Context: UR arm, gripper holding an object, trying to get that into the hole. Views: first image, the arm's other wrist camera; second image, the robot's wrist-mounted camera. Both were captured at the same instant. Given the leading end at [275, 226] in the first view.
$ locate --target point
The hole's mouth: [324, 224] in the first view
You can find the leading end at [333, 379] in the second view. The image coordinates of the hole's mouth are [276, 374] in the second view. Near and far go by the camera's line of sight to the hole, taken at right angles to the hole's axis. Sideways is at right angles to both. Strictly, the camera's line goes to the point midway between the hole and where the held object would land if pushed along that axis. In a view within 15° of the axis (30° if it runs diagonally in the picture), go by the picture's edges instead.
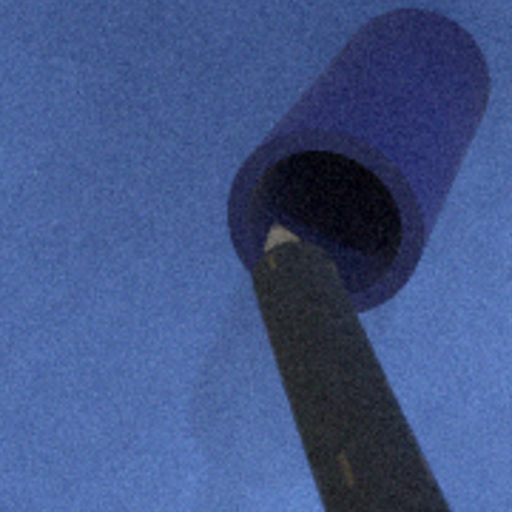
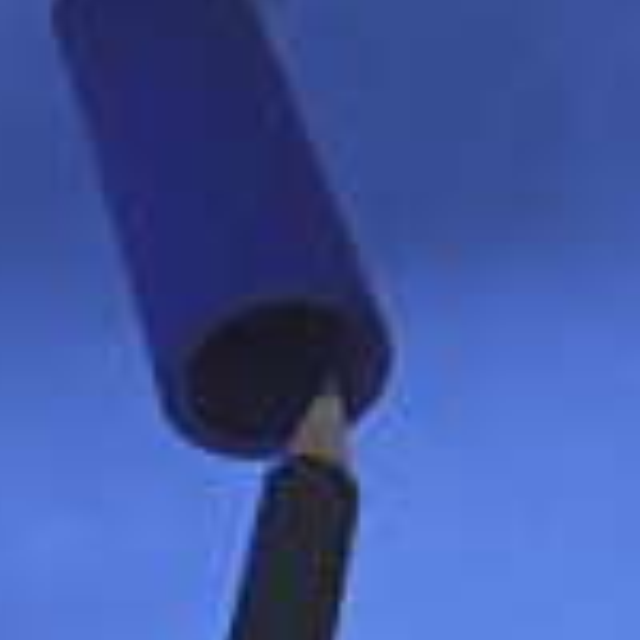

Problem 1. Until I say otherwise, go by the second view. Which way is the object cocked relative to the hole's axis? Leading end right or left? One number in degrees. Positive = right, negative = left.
18
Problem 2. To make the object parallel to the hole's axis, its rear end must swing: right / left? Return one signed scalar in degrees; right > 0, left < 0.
18
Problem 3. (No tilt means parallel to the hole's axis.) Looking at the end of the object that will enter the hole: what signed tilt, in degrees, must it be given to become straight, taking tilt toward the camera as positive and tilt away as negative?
12°
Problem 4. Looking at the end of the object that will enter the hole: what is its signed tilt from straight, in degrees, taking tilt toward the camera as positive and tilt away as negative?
-12°
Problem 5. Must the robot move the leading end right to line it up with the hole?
No
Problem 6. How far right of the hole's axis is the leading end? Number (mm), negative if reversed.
4.0
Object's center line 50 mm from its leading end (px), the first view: [379, 493]
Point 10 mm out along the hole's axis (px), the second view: [306, 470]
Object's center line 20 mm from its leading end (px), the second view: [298, 557]
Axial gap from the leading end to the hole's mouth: 0.3 mm
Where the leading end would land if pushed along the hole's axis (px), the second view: [332, 377]
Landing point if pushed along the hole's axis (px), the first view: [276, 225]
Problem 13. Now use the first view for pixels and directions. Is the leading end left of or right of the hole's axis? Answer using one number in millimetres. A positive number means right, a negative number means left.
-4.5
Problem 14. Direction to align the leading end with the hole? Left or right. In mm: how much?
Right, 4.5 mm
